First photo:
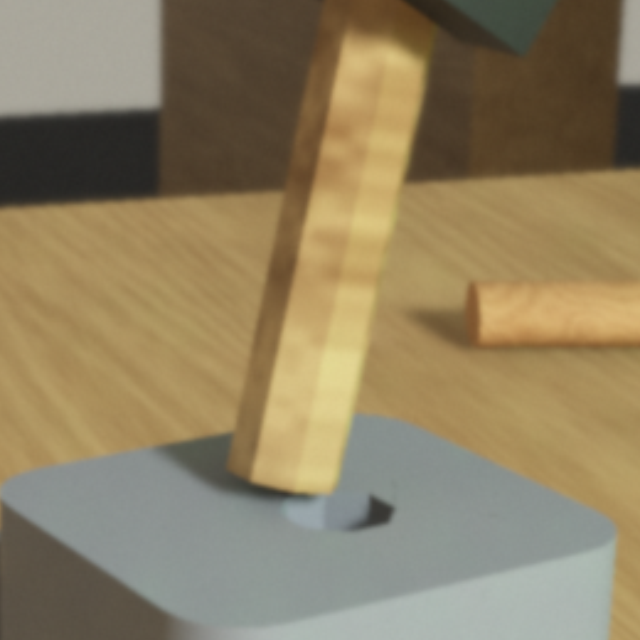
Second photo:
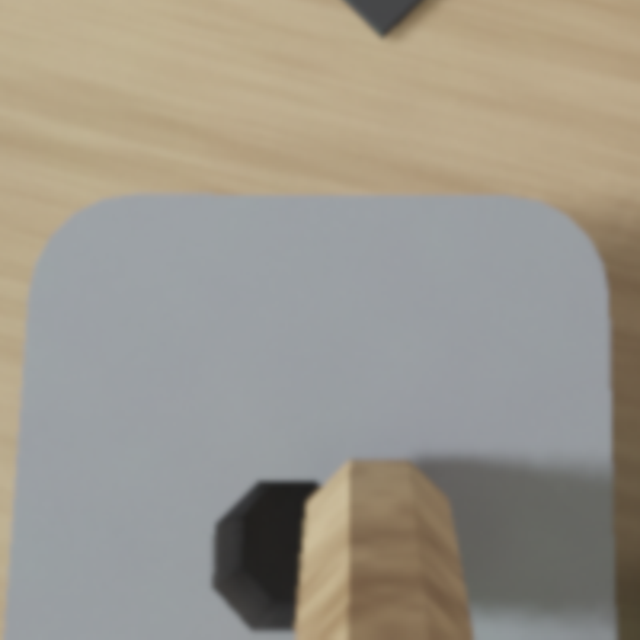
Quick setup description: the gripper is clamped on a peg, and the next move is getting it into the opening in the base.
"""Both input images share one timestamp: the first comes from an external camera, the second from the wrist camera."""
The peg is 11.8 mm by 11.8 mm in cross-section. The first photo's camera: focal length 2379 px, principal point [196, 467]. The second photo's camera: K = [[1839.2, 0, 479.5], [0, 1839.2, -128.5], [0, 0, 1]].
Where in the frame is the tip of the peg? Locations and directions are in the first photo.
[281, 478]
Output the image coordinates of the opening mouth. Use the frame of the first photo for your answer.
[337, 510]
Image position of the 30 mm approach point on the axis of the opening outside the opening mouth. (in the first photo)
[346, 239]
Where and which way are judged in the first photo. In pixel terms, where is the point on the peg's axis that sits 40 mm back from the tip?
[358, 118]
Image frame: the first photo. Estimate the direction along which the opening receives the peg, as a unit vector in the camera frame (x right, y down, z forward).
[-0.01, 0.94, 0.34]
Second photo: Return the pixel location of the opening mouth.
[284, 555]
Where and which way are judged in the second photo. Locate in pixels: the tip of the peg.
[378, 530]
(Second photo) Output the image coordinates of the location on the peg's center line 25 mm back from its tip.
[382, 631]
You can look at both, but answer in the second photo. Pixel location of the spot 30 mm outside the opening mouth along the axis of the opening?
[260, 577]
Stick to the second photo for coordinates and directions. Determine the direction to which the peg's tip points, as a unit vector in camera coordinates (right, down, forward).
[-0.07, 0.07, 1.00]
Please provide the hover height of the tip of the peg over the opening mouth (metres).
0.002 m
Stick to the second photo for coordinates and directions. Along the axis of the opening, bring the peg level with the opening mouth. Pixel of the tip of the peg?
[378, 529]
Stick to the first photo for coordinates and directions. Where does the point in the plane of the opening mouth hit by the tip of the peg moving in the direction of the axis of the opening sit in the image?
[281, 491]
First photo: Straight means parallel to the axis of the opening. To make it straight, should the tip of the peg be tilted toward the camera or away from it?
The tip should be tilted 9° away from the camera.
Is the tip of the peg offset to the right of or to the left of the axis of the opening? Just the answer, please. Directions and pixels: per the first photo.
Left
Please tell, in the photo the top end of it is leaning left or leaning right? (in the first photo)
right
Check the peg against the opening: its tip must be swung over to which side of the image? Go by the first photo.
Right
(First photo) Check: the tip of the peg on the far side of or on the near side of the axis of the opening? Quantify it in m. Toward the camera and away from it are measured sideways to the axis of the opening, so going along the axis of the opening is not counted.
Far side, 0.005 m
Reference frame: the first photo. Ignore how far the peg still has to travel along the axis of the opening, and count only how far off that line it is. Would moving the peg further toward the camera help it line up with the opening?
Yes
